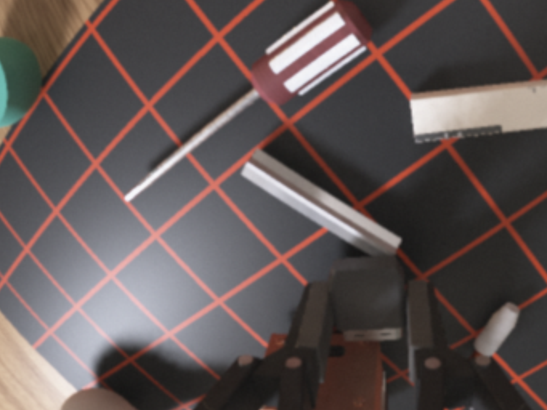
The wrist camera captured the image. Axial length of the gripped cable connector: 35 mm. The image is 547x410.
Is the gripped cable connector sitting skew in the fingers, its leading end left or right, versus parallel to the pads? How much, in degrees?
3° right

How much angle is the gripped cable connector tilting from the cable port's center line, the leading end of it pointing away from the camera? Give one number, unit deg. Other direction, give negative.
-1

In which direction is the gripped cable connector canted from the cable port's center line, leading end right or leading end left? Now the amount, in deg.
1° right

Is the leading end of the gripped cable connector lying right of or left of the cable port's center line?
Right
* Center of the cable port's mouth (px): [317, 351]
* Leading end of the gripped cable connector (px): [373, 335]
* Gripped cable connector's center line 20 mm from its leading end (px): [368, 295]
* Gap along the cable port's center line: 7 mm
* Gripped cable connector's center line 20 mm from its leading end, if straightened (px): [368, 296]
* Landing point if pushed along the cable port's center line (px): [374, 348]
